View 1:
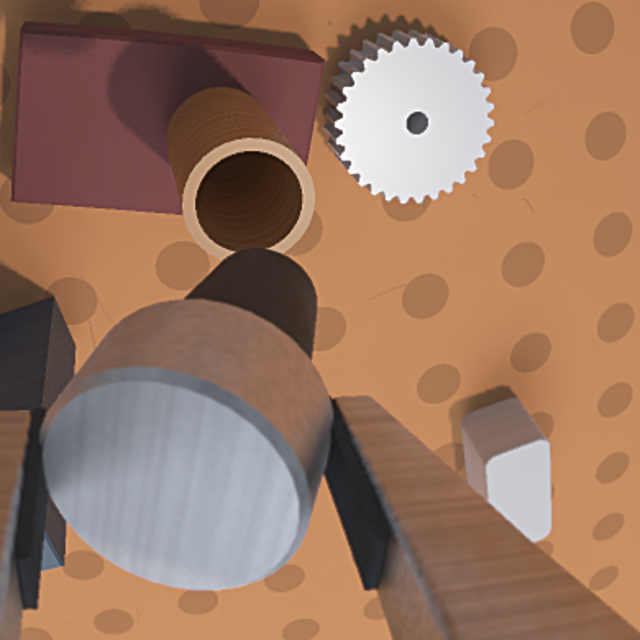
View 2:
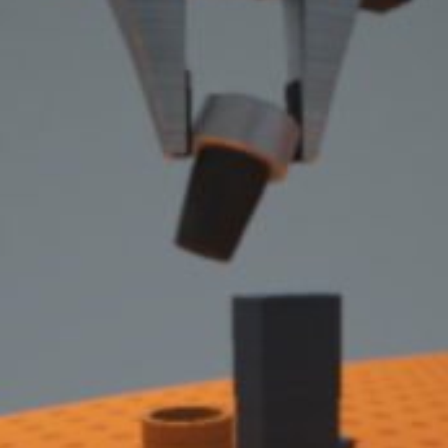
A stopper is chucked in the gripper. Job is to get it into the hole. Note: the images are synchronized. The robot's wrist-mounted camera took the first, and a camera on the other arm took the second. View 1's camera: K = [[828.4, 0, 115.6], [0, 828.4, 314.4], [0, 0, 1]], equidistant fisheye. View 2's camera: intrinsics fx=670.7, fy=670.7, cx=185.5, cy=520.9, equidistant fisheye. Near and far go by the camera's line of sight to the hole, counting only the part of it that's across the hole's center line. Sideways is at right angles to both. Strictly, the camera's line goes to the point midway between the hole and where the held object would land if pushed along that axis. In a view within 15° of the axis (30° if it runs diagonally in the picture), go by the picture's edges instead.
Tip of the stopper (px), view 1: (262, 299)
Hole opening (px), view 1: (249, 202)
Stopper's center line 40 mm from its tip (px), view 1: (179, 468)
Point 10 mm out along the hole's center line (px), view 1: (257, 221)
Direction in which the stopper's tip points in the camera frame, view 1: [0.37, -0.47, 0.80]
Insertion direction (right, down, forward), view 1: [-0.01, -0.47, 0.88]
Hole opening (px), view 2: (186, 413)
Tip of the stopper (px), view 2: (202, 252)
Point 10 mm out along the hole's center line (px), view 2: (184, 380)
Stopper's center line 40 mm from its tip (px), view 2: (246, 128)
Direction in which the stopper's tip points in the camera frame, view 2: [-0.32, 0.92, 0.22]
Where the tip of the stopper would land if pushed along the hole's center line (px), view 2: (207, 413)
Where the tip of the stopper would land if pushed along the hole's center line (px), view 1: (221, 191)
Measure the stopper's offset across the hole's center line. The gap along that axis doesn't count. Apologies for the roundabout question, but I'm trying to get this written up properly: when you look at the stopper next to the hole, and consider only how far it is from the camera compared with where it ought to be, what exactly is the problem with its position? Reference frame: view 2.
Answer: It's too close to the camera
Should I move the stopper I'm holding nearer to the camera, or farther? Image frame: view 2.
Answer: I should move it farther.
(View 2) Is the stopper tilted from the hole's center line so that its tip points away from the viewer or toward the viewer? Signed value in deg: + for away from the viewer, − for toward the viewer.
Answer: -8
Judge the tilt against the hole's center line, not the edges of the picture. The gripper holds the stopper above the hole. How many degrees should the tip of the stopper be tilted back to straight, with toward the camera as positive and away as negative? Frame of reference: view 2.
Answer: -8°
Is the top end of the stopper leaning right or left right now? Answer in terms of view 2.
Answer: Right
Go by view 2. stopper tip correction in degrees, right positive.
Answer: 21
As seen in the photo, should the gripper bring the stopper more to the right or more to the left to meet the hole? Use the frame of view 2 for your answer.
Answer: It should bring it more to the left.
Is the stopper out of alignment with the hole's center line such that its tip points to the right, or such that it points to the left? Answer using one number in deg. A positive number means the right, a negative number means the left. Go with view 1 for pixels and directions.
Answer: 21
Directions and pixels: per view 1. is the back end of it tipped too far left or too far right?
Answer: left
